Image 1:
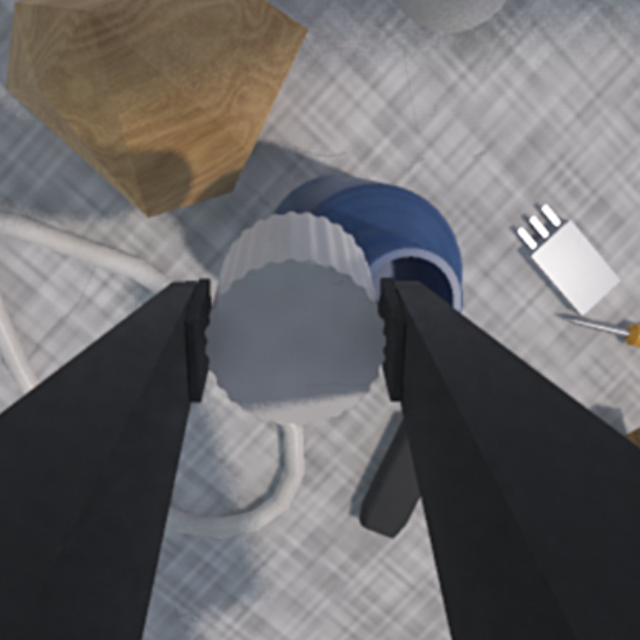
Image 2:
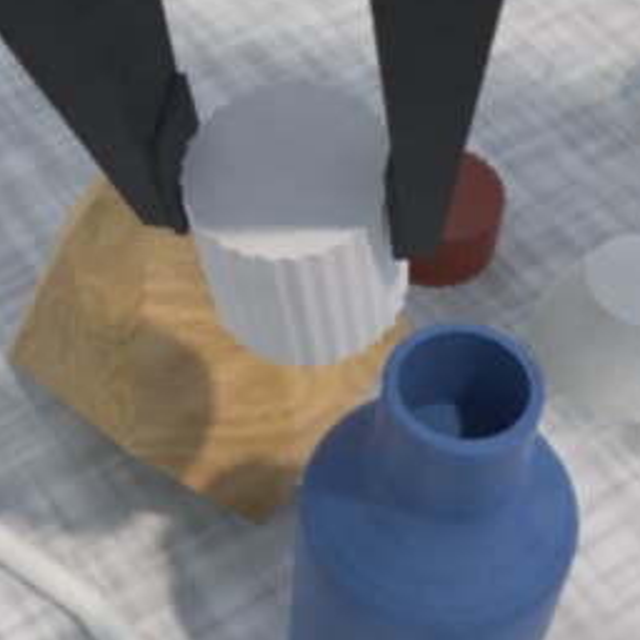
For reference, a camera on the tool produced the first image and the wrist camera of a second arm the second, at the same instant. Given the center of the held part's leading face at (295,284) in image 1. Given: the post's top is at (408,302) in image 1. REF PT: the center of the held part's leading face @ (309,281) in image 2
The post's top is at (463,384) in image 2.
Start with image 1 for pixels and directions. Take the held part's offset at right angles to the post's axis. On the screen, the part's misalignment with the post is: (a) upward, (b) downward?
(a) upward

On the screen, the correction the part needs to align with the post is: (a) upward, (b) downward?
(b) downward

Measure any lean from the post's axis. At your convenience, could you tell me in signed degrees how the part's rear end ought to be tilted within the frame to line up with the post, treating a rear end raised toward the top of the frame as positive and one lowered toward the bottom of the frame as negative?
+9.4°

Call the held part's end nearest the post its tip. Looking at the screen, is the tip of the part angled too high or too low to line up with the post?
Too high

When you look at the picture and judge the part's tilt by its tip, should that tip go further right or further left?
The tip should go further left.
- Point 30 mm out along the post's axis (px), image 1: (453,337)
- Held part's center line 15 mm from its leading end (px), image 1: (295,314)
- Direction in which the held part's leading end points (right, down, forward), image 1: [0.00, -0.36, 0.93]
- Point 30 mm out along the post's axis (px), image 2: (492,247)
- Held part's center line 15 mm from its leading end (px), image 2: (298,223)
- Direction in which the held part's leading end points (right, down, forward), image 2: [0.17, 0.51, 0.84]
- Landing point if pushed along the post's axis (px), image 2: (307,320)
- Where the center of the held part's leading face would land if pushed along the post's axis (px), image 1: (290,276)
